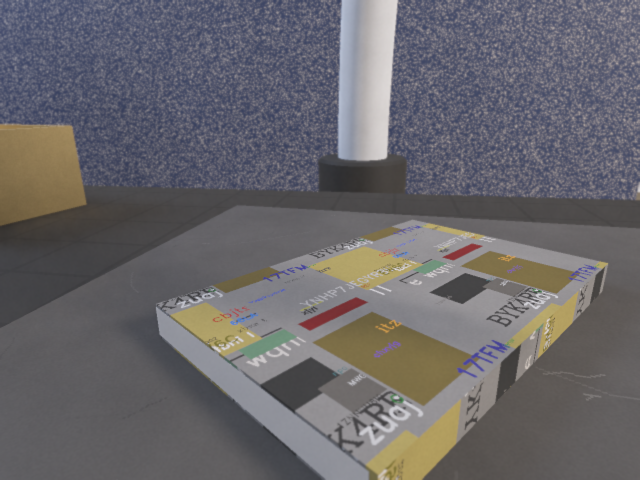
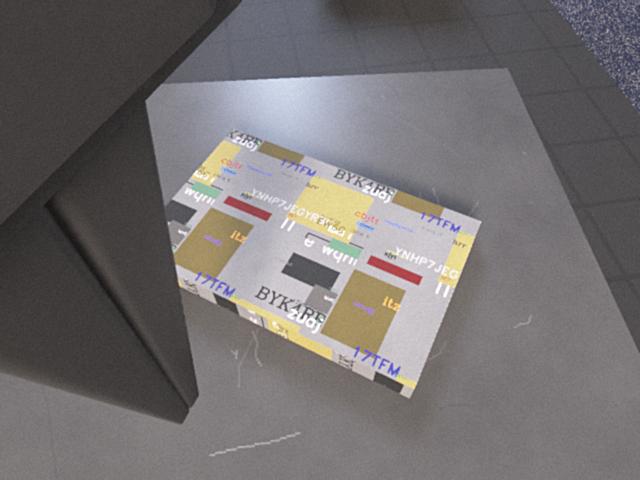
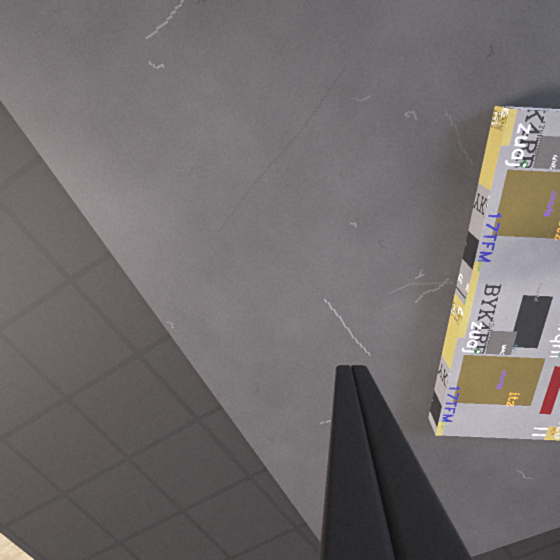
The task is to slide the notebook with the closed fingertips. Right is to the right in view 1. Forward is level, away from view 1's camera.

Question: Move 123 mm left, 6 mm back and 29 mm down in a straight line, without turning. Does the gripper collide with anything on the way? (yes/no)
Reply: no
